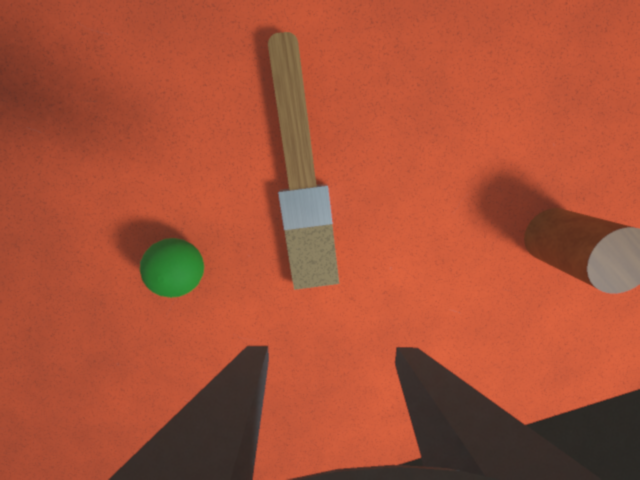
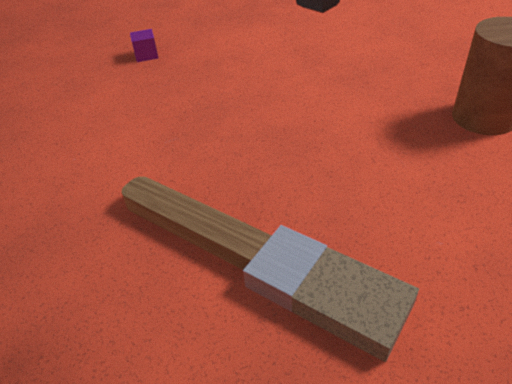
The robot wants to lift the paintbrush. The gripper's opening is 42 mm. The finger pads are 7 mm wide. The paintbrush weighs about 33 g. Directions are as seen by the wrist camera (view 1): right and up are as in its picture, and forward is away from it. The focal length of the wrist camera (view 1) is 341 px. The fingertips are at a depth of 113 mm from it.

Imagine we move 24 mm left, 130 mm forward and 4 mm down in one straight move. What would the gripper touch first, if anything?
Nothing
